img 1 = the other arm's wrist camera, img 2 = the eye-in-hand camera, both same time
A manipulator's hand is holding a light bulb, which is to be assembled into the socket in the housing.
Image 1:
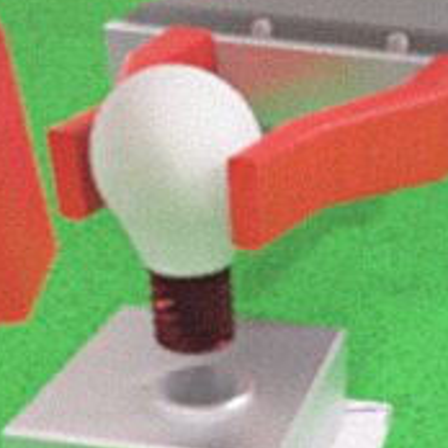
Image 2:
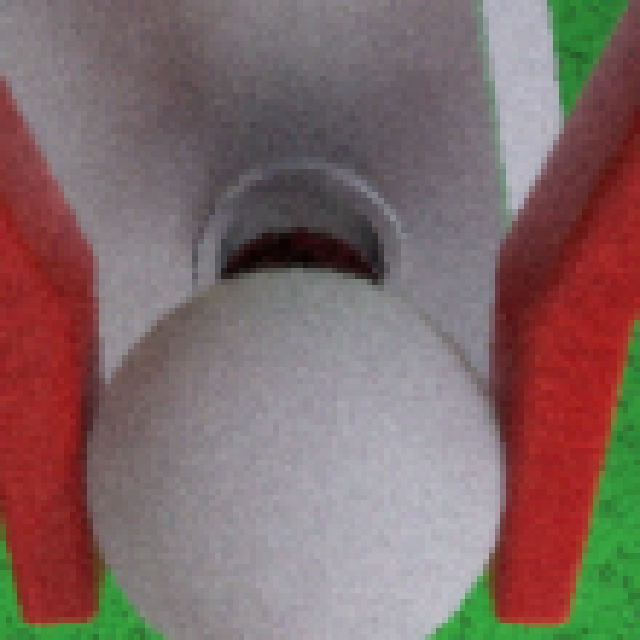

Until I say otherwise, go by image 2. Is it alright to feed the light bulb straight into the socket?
Yes. It's lined up and straight, so push it straight in.
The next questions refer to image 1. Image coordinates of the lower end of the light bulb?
(195, 338)
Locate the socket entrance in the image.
(200, 384)
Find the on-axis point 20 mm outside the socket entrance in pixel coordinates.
(192, 295)
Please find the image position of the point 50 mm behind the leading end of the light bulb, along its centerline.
(171, 79)
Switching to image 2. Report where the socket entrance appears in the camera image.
(300, 269)
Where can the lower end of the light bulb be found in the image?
(299, 305)
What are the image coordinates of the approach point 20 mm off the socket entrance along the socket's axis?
(301, 341)
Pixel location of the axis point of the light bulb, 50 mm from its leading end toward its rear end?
(293, 569)
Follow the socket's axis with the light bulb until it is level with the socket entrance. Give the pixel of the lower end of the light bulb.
(298, 269)
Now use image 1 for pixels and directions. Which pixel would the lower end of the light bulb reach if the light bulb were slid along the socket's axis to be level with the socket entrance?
(199, 384)
